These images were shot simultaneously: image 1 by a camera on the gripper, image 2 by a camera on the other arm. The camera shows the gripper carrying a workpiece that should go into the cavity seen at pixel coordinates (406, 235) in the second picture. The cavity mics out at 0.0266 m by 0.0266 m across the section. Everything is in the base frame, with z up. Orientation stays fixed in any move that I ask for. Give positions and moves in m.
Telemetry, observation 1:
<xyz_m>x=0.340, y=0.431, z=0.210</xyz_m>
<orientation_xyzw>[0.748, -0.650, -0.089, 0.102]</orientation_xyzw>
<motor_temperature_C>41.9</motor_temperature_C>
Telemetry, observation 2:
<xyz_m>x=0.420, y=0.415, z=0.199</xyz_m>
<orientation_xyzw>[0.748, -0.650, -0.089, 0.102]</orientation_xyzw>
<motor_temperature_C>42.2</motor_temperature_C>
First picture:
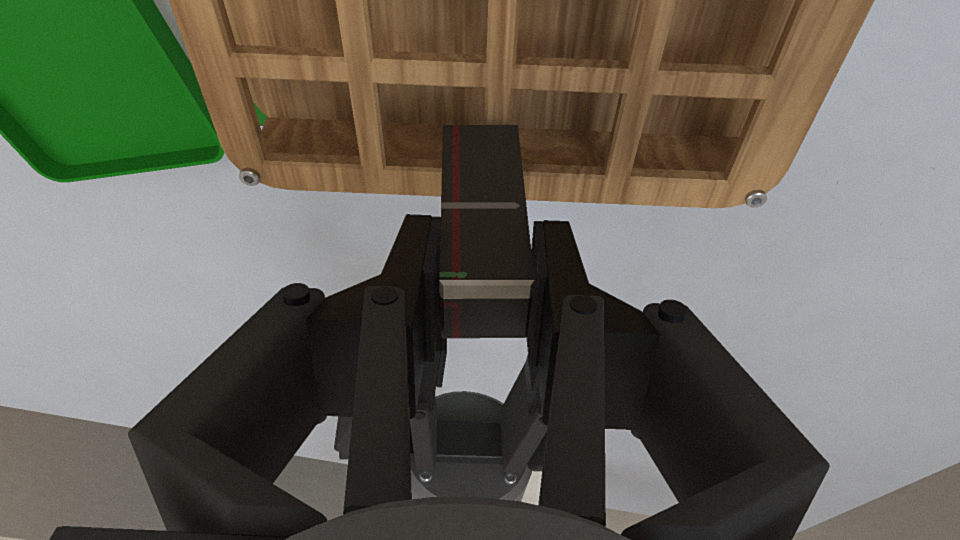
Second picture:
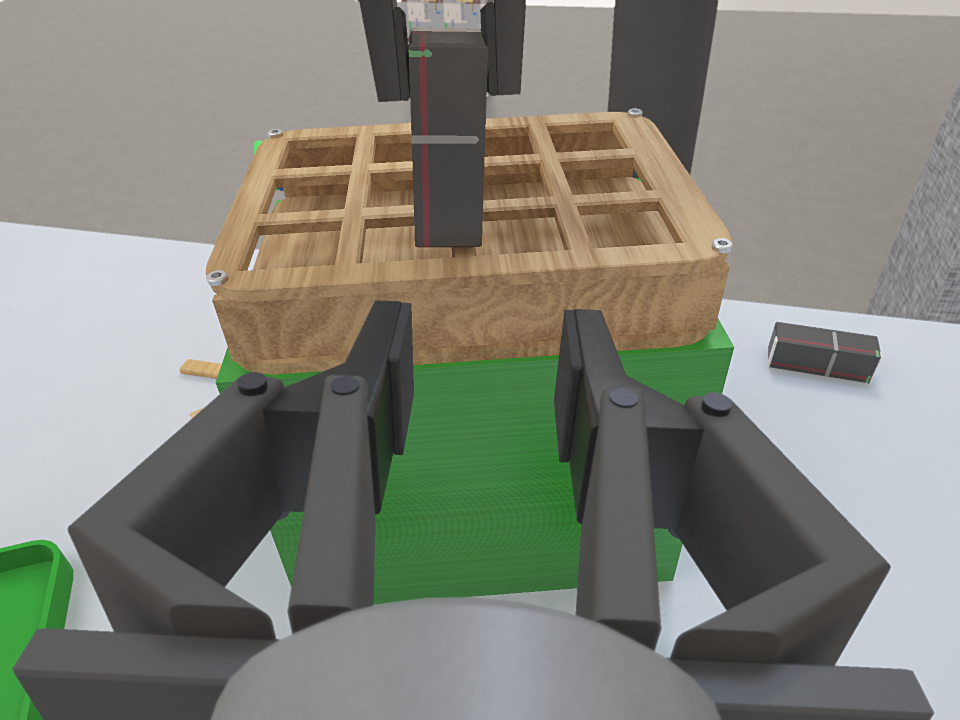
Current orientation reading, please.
[0.748, -0.650, -0.089, 0.102]

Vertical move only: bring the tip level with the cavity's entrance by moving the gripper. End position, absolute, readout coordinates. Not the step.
x=0.420, y=0.415, z=0.197

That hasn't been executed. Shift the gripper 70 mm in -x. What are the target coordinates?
x=0.350, y=0.415, z=0.199

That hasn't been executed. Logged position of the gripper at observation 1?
x=0.340, y=0.431, z=0.210
